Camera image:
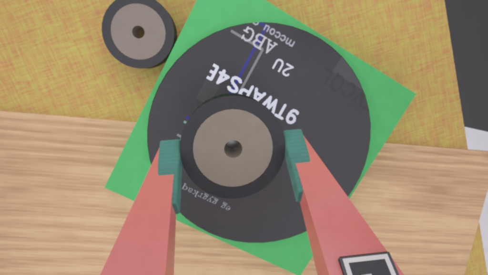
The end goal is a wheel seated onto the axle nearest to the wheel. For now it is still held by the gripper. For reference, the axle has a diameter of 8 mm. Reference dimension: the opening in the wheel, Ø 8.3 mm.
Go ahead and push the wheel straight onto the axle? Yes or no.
Yes. It's lined up and straight, so slide it straight on.
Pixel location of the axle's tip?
x=231, y=141
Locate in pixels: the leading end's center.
x=231, y=141
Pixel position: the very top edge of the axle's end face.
x=231, y=133
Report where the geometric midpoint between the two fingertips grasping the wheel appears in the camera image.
x=232, y=140
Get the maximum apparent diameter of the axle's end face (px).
16 px
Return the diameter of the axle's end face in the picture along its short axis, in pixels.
15 px
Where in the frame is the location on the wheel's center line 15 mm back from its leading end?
x=233, y=148
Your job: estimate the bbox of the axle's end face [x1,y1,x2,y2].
[223, 133, 239, 148]
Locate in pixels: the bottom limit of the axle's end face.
x=231, y=148
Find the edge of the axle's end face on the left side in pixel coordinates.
x=223, y=141
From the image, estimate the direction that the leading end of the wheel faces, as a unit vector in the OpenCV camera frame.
[-0.08, -0.21, 0.97]
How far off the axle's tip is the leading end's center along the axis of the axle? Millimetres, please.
Unclear from nearly end-on: about 0 to 7 mm. A look from the side would settle it.
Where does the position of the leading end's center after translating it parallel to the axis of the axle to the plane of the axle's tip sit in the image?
x=231, y=141
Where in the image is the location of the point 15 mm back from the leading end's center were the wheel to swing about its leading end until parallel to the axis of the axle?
x=233, y=148
